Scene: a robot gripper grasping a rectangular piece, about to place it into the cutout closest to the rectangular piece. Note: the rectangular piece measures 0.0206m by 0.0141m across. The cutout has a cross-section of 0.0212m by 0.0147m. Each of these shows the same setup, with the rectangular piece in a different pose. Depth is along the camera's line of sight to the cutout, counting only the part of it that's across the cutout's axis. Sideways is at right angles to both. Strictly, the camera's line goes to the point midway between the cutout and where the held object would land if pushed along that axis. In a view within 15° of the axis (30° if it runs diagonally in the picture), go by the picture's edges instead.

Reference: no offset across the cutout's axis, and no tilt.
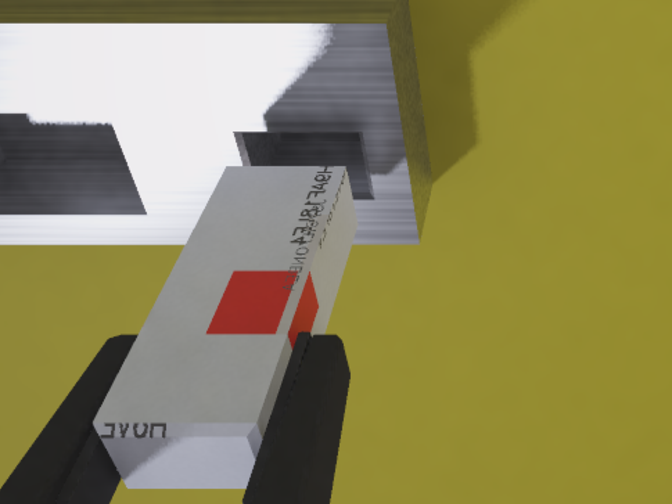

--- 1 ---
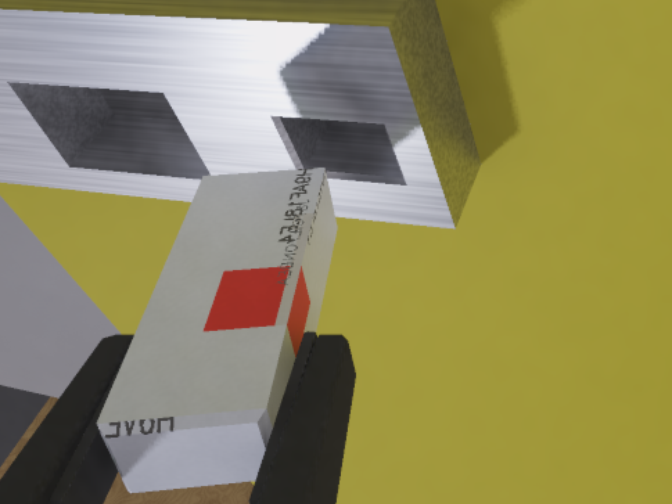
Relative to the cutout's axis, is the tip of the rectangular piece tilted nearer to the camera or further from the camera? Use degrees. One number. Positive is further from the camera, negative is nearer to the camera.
18
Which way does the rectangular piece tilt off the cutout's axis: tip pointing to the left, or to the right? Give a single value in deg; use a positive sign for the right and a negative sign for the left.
-10
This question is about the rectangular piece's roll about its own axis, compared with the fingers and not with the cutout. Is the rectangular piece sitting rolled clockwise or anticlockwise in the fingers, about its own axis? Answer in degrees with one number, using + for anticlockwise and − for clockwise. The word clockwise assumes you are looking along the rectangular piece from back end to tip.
0
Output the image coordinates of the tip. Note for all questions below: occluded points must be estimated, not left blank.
[273, 198]

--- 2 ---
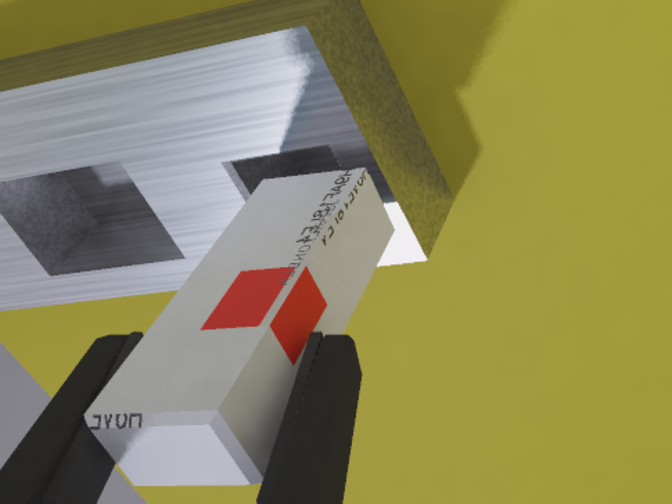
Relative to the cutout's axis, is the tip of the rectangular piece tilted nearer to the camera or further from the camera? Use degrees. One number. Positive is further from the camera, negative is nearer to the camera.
1
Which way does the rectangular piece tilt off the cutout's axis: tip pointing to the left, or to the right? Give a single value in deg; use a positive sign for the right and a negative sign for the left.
0
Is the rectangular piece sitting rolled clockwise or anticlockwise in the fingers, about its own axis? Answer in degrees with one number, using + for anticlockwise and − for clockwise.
15
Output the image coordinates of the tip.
[331, 200]

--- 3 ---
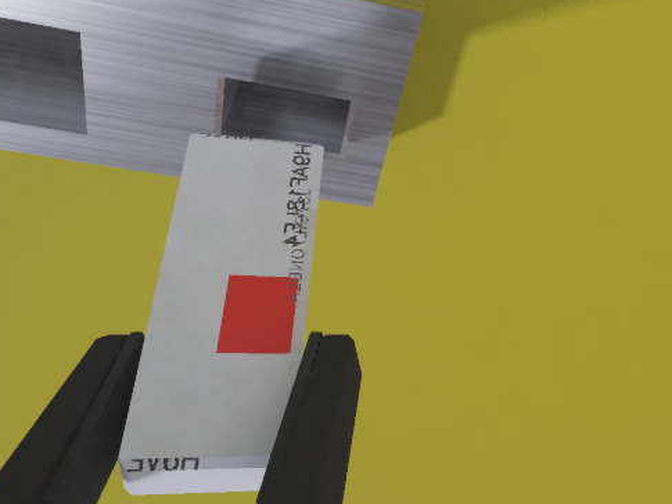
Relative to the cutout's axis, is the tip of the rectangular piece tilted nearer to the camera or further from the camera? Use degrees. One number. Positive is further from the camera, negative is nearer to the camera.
-7
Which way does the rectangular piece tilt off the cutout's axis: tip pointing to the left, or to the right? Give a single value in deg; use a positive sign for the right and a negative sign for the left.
-7
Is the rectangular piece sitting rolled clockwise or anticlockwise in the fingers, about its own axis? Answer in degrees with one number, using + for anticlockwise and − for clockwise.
-19
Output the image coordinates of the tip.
[257, 157]

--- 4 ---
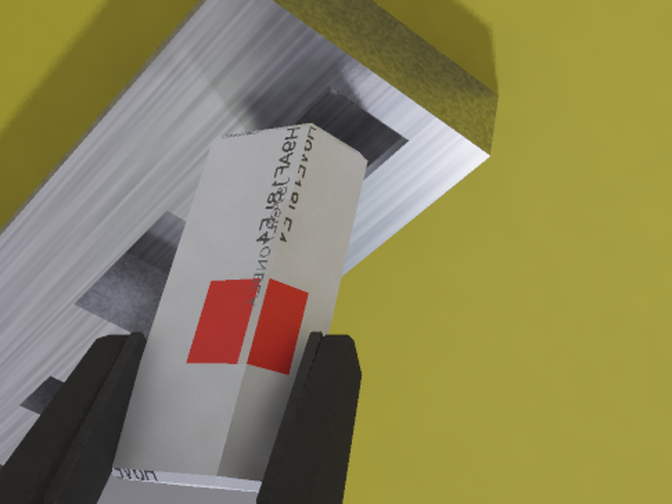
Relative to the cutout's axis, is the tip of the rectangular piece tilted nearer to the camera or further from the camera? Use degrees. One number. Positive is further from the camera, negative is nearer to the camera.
-26
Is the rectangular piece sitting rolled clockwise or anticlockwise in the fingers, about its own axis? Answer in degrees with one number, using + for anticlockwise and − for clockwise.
25
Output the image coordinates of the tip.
[292, 143]

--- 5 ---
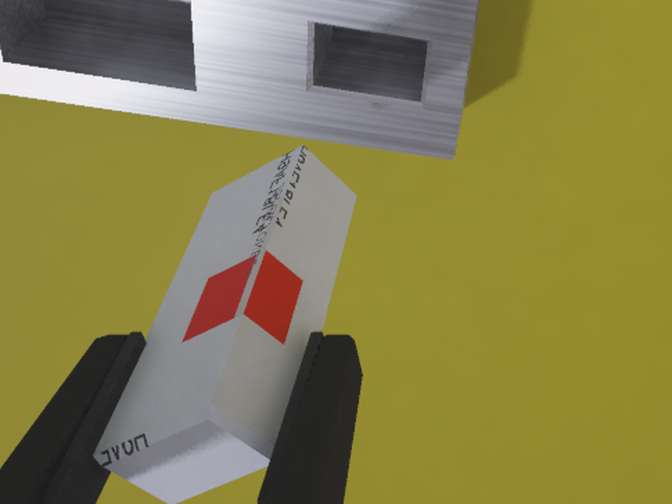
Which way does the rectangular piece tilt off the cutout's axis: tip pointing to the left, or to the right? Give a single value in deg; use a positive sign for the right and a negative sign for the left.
-2
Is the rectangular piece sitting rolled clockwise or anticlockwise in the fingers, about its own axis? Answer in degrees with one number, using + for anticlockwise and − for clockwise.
31
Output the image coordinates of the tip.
[286, 189]

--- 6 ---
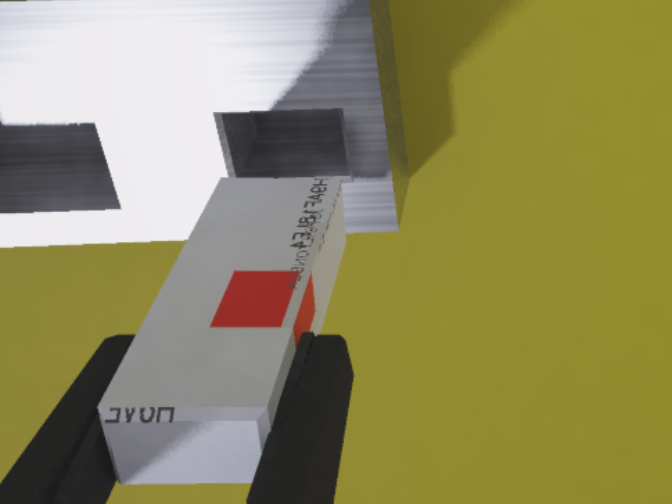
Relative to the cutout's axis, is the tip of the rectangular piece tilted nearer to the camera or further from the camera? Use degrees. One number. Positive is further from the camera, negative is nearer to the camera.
0
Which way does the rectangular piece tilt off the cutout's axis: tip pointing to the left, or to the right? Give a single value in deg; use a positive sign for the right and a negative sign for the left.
0
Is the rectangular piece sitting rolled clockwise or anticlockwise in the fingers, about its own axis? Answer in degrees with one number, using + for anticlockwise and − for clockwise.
-4
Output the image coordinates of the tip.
[286, 206]

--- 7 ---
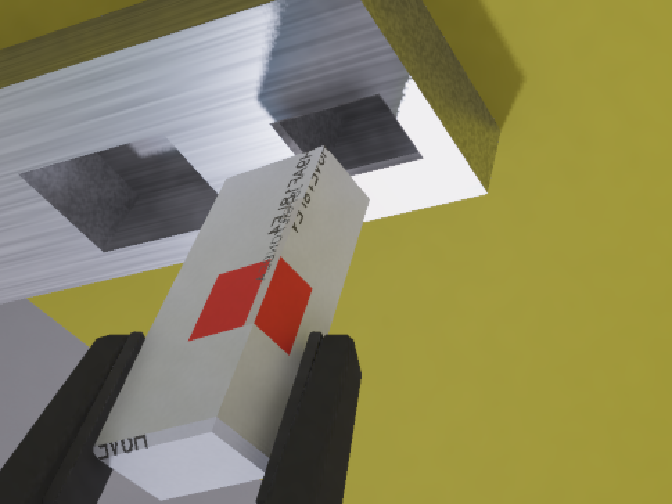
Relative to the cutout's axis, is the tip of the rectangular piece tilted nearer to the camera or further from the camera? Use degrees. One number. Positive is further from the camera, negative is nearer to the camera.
2
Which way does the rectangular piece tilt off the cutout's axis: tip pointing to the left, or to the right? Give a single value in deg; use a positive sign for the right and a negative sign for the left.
-2
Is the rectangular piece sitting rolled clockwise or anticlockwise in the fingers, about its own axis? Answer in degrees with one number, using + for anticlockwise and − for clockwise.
24
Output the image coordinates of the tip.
[300, 184]
